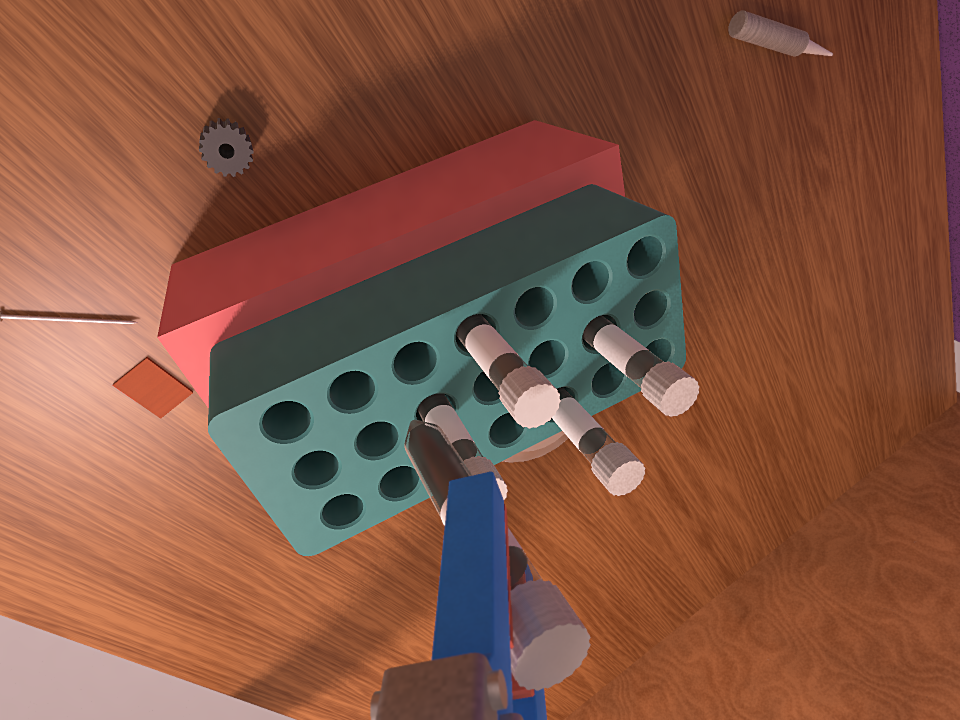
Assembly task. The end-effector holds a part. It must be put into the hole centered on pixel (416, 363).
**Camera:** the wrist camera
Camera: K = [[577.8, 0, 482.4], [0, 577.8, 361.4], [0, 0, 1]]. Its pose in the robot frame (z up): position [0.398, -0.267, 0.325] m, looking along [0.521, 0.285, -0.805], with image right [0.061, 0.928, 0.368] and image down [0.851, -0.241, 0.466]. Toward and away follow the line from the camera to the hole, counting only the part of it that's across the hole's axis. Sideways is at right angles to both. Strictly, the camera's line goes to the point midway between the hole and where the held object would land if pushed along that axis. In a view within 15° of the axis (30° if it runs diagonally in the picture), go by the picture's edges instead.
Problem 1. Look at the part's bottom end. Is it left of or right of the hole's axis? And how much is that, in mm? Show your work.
Tip at x=414, y=424, hole at x=416, y=363
Gap along the axis ≈ 33.8 mm
Pushed straight in, it lands at x=389, y=373
Its miss has a component of 28.7 px left
Scale that way ≈ 2.72 px/mm
Offset = 28.7 / 2.72 = 10.6 mm
Final answer: left, 10.6 mm
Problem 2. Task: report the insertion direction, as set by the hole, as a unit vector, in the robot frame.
[0.00, 0.00, -1.00]
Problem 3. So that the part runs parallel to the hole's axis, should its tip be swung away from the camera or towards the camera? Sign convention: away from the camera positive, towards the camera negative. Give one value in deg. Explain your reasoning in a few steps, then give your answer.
Tip at x=414, y=424
50 mm back along its center line: x=470, y=518
If it were straight, that would be at x=468, y=533
The difference has a component of 11.5 px towards the camera
At about 2.69 px/mm, that's 11.5 / 2.69 = 4.3 mm
Its rear end leans asin(4.3 / 50) = 5° that way, so its tip points away from the camera
Final answer: -5
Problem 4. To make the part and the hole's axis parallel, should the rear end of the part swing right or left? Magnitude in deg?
left, 3°
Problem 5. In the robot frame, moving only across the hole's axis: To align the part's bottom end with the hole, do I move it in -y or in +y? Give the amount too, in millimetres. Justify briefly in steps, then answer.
Move right ≈ 10.5 mm, along [-0.28, 0.96, 0.00]
Move away from the camera ≈ 1.6 mm, along [0.96, 0.28, 0.00]
y: 10.5 × 0.96 + 1.6 × 0.28 = 10.5 mm
Final answer: +y, 10.5 mm
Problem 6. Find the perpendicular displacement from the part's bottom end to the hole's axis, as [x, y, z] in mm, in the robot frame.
[-1.5, 10.5, 0.0]
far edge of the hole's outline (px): x=424, y=379
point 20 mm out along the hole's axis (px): x=432, y=390
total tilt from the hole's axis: 6°
